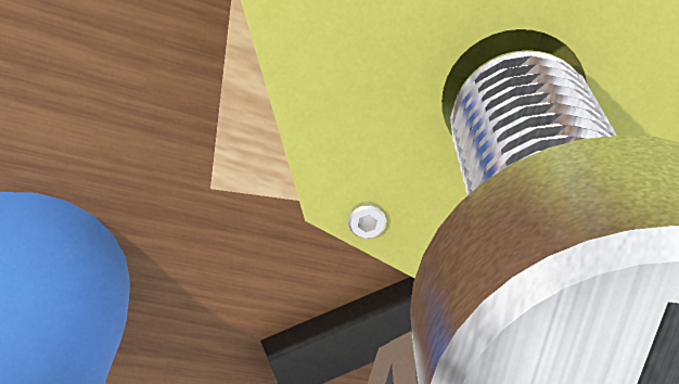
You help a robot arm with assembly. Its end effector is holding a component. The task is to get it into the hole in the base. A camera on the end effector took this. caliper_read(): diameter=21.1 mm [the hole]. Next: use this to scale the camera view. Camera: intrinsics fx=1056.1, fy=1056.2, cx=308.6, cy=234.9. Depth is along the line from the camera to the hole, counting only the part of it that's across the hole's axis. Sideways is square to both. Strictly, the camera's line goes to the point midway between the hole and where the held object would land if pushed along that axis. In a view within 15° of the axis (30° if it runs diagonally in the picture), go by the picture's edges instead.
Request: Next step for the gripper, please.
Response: It's lined up and straight, so guide it straight in.

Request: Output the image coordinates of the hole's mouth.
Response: (514,98)

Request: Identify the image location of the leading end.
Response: (520,113)

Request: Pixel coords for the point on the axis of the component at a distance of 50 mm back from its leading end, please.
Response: (601,315)

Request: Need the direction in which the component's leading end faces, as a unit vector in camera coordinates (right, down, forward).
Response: [0.01, -0.50, 0.87]

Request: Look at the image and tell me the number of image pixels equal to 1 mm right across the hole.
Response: 7.1

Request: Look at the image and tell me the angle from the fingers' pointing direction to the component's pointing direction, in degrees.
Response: 8°

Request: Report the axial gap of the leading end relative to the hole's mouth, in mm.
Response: 5.5 mm

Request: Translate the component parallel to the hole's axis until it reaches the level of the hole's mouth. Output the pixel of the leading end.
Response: (514,98)
